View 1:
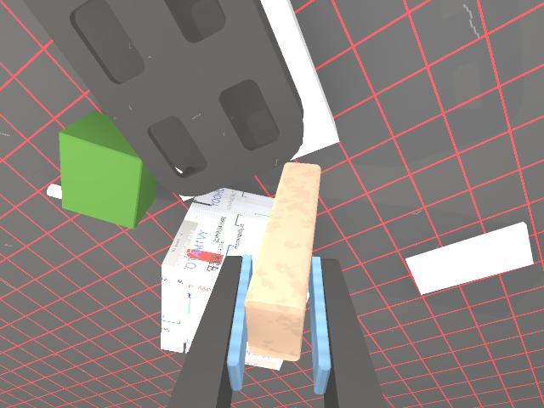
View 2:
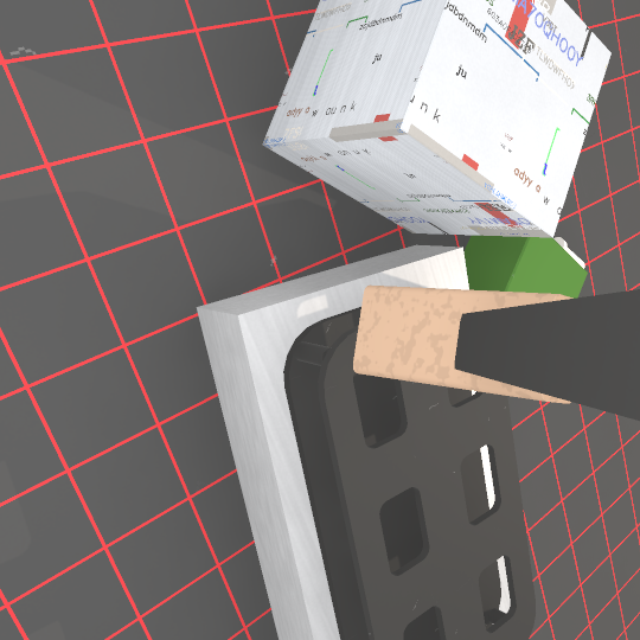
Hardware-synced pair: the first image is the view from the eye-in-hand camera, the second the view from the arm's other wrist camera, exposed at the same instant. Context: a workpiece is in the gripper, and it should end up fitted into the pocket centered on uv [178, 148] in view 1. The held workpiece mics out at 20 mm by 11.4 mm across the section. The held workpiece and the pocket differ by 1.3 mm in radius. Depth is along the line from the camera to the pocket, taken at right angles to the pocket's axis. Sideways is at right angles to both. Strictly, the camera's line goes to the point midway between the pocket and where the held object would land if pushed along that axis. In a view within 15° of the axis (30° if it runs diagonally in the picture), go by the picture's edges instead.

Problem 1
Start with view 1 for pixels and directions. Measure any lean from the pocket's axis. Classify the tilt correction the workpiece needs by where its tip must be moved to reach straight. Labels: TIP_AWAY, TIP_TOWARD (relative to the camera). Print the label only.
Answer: TIP_AWAY
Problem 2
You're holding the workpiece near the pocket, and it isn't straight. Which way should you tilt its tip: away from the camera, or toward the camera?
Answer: away
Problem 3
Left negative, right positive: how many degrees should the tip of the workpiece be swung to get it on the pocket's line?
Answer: -4.6°
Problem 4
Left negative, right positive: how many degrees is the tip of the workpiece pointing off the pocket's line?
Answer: 4.6°
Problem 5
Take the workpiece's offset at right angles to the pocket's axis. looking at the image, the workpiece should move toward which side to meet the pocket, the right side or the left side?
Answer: the left side
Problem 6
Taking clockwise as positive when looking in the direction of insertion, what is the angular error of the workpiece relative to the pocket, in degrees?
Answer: 25.2°
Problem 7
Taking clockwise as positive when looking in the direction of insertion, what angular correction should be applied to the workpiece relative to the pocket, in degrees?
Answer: -25.2°
